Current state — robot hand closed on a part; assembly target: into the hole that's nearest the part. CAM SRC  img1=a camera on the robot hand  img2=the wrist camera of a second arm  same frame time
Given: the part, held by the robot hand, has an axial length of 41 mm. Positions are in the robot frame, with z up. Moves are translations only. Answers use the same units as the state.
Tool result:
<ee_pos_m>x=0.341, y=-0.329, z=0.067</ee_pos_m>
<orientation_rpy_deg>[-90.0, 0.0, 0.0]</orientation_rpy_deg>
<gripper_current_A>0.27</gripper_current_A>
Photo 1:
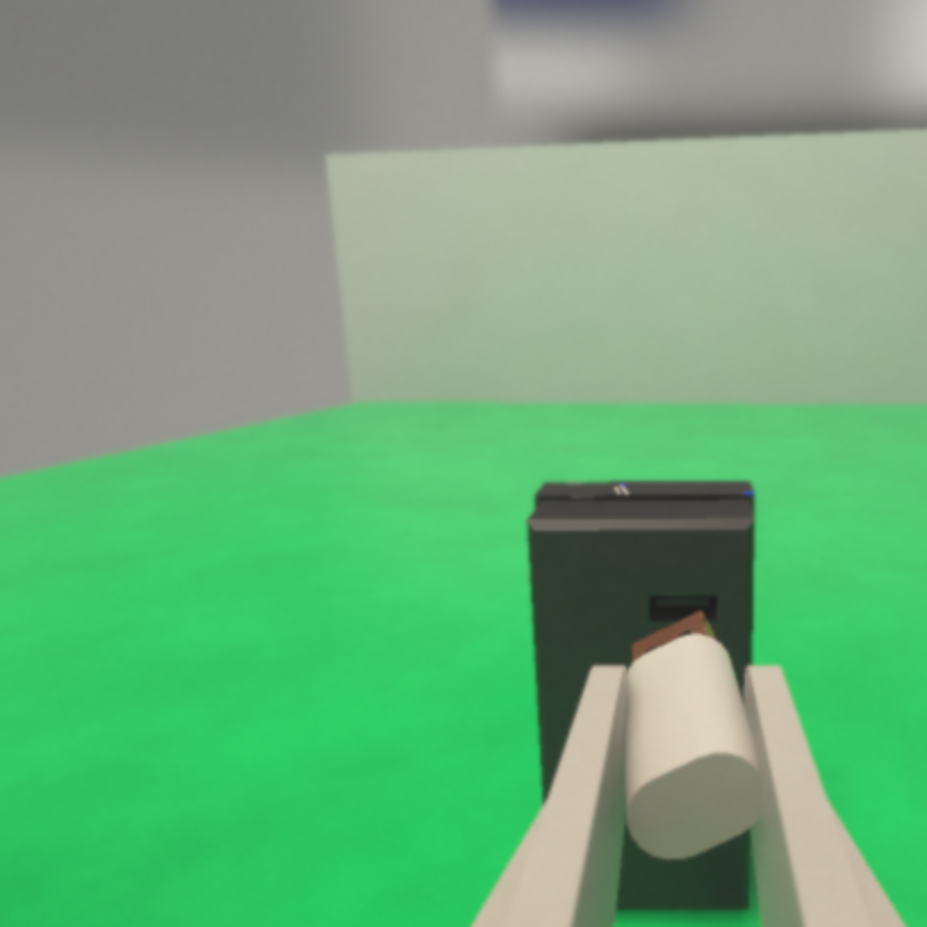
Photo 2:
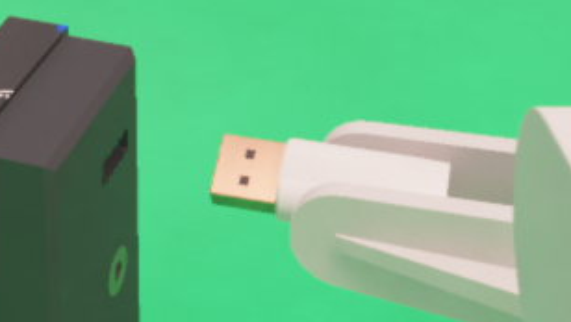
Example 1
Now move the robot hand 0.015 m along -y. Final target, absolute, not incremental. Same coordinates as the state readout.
x=0.341, y=-0.344, z=0.067
